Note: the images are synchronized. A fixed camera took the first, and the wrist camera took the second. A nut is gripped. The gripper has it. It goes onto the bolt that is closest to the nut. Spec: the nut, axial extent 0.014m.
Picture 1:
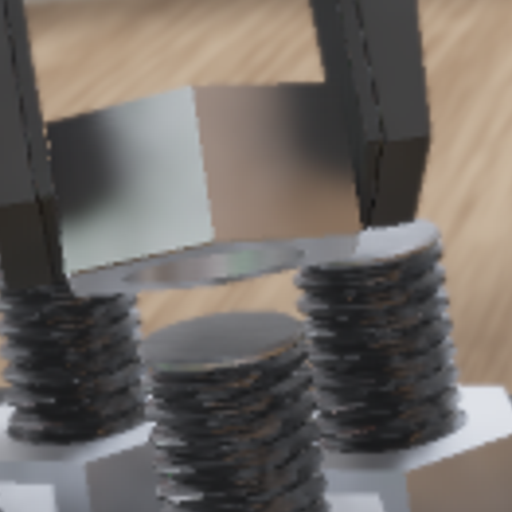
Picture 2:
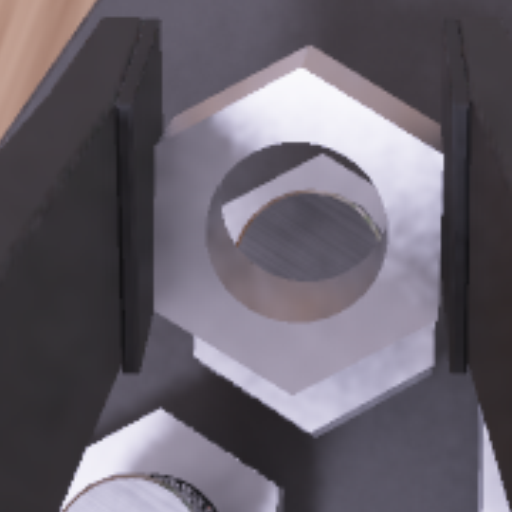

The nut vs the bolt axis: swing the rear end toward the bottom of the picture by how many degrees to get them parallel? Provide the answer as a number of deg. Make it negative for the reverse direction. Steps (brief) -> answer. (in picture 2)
Lower end at (305, 197)
10 mm back along its center line: (299, 222)
If it were straight, that would be at (301, 180)
The difference has a component of 41.1 px toward the bottom of the picture
At about 11.04 px/mm, that's 41.1 / 11.04 = 3.7 mm
Its rear end leans asin(3.7 / 10) = 22° that way, so its lower end points toward the top of the picture
Answer: -22

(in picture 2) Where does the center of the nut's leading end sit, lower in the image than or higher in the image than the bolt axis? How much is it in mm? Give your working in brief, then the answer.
Lower end at (305, 197), bolt at (309, 266)
Gap along the axis ≈ 7.8 mm
Pushed straight on, it lands at (309, 209)
Its miss has a component of 57.2 px toward the top of the picture
Scale that way ≈ 10.21 px/mm
Offset = 57.2 / 10.21 = 5.6 mm
Answer: 5.6 mm higher

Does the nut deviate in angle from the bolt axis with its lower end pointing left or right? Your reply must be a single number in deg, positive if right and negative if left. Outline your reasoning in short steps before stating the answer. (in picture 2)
Lower end at (305, 197)
10 mm back along its center line: (299, 222)
If it were straight, that would be at (301, 180)
The difference has a component of 1.8 px left
At about 10.98 px/mm, that's 1.8 / 10.98 = 0.2 mm
Its rear end leans asin(0.2 / 10) = 1° that way, so its lower end points right
Answer: +1
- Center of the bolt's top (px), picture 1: (220, 334)
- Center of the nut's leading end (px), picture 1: (215, 266)
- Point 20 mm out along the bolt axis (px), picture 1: (190, 120)
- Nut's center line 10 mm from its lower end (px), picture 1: (199, 156)
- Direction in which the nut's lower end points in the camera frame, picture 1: [0.15, 0.97, -0.16]
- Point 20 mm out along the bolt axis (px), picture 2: (300, 239)
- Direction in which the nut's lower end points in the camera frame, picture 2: [0.03, -0.05, 1.00]
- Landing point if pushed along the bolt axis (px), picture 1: (226, 350)
